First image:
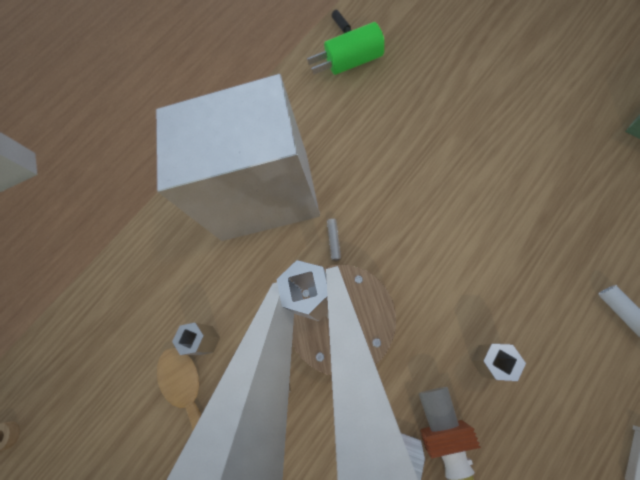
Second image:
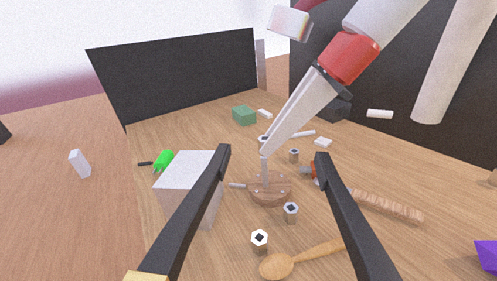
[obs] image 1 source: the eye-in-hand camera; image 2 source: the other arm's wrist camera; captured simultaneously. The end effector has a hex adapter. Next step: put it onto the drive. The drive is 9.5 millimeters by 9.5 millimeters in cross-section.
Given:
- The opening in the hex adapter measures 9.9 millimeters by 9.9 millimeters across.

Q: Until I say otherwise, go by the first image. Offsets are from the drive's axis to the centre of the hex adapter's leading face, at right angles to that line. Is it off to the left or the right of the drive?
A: left

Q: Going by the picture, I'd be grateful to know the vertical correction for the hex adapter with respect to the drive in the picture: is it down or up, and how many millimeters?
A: Up, 3.9 mm

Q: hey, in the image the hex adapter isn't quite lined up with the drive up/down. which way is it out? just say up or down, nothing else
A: down

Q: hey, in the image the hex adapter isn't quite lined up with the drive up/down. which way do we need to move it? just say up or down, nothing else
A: up
